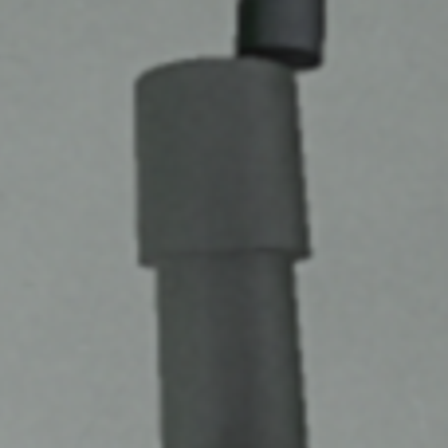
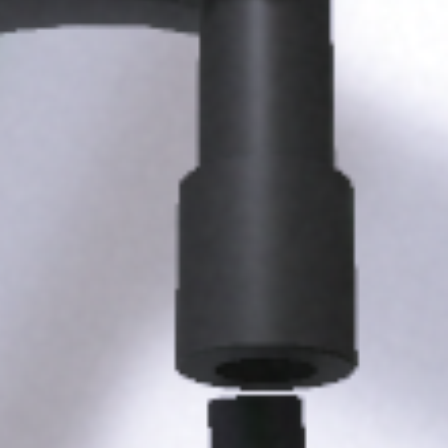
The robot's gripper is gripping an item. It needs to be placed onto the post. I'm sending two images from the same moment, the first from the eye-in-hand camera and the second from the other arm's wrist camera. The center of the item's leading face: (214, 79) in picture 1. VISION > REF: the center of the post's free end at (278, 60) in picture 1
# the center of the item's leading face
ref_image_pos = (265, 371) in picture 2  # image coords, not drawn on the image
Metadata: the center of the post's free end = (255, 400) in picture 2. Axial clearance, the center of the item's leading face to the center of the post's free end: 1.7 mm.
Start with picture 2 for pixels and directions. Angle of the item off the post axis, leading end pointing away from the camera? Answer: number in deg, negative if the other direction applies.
-6

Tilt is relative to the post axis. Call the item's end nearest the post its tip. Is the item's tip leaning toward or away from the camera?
It's leaning toward the camera.

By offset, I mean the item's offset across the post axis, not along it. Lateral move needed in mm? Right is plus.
-0.9 mm

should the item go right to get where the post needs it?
no

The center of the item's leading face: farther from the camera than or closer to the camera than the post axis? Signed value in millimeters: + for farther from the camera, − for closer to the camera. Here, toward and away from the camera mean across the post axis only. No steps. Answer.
-5.7

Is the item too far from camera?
No

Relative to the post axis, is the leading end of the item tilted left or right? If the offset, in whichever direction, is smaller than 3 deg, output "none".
none

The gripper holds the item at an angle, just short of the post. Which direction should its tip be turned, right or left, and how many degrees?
Right, 2 degrees
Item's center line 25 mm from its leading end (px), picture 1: (230, 377)
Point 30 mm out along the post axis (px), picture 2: (243, 68)
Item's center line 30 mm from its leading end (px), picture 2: (265, 41)
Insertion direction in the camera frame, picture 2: [0.03, 0.98, -0.20]
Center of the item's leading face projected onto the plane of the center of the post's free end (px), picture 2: (266, 392)
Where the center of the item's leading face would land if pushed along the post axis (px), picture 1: (216, 60)
